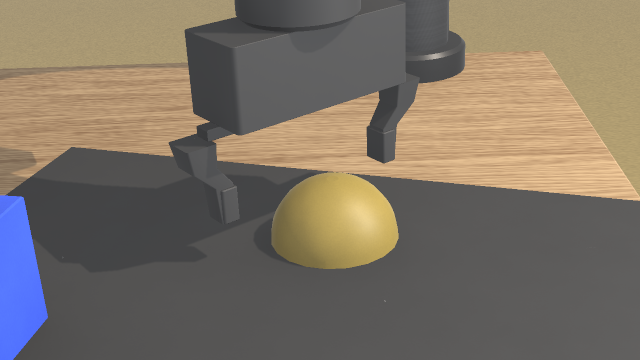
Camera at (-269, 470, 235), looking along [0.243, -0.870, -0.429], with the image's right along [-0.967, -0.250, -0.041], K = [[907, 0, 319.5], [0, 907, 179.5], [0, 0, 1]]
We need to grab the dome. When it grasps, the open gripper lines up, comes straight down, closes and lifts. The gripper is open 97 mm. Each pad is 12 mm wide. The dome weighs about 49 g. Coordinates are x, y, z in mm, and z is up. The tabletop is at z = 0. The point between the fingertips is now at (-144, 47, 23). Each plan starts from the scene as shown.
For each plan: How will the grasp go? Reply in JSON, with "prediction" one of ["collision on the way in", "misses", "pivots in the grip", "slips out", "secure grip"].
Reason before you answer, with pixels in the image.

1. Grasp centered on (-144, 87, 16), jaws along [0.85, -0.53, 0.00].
Open fingertips: (229, 202) and (356, 265)
Their height above the table: 16 mm
Way in: clear.
The fingers overlap it by 6 mm from their tips.
They meet a corner or a slope.
That's too steep for friction to hold.
Answer: {"prediction": "slips out"}

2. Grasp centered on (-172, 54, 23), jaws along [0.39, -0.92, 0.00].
Open fingertips: (340, 157) and (374, 238)
Their height above the table: 23 mm
Way in: clear.
The fingers overlap it by 11 mm from their tips.
They meet a corner or a slope.
That's too steep for friction to hold.
Answer: {"prediction": "slips out"}
